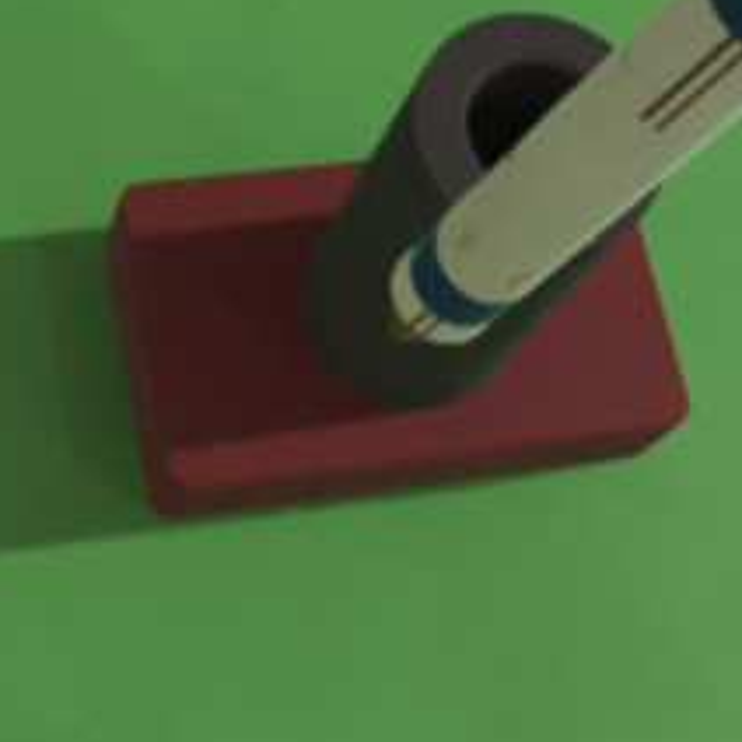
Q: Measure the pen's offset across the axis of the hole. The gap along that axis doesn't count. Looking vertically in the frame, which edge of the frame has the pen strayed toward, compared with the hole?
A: The bottom edge
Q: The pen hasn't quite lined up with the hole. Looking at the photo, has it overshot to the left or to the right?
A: It has overshot to the left.
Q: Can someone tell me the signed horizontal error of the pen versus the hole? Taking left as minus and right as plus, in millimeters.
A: -18 mm
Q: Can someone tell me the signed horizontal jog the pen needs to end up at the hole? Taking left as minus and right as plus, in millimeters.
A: +18 mm
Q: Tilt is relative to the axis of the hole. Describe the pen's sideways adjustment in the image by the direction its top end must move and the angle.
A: Left, 6.6°
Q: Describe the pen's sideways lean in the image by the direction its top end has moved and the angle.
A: Right, 6.6°
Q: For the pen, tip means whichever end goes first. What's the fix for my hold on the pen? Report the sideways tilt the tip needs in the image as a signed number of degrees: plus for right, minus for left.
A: 6.6°
